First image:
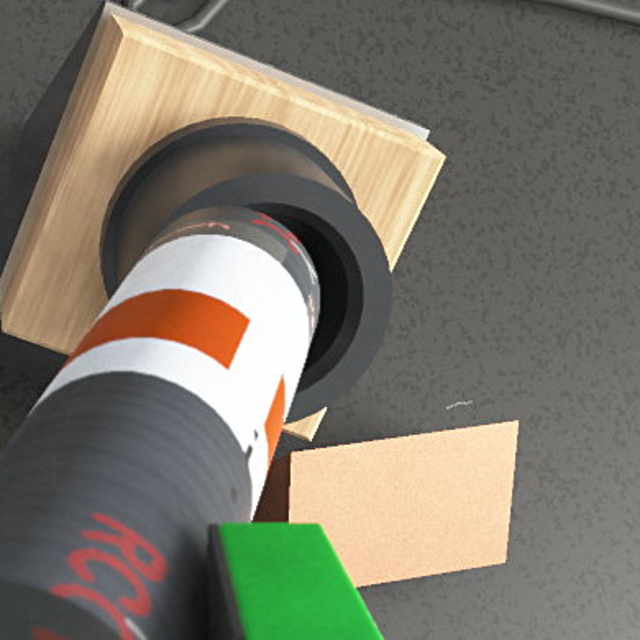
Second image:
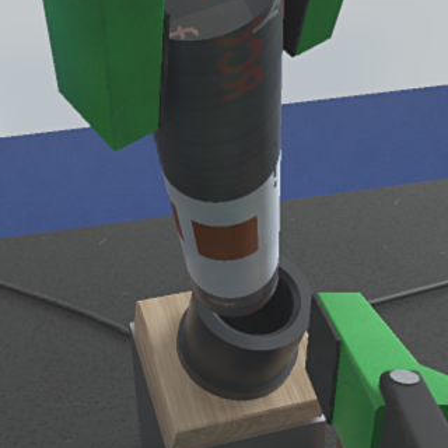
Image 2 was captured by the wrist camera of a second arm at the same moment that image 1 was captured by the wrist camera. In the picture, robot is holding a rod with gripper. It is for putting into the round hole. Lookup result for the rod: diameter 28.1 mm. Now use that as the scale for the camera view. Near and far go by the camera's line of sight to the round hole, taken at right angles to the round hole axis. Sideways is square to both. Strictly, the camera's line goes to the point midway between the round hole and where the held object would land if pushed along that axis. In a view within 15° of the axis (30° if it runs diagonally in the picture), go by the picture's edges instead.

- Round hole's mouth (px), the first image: [261, 304]
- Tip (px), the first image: [226, 298]
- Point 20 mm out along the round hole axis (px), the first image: [283, 343]
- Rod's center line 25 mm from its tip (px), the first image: [199, 350]
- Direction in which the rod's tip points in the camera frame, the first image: [0.24, -0.42, 0.88]
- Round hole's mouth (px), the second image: [253, 296]
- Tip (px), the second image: [234, 276]
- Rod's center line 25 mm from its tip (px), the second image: [230, 242]
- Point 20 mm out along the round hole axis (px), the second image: [266, 262]
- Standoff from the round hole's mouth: 12.5 mm
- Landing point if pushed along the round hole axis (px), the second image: [227, 296]
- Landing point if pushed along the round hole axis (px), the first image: [214, 276]
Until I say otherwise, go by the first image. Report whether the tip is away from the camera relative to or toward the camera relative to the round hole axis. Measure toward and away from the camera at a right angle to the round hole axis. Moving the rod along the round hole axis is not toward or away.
Toward
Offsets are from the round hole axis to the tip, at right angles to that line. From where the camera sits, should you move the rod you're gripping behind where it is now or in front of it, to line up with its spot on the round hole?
Behind
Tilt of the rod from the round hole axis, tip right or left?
Right
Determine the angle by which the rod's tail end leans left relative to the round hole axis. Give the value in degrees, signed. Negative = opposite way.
15
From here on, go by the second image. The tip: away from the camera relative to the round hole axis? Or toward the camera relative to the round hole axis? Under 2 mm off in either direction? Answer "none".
Toward
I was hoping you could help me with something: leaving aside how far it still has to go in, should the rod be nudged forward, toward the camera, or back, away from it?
back
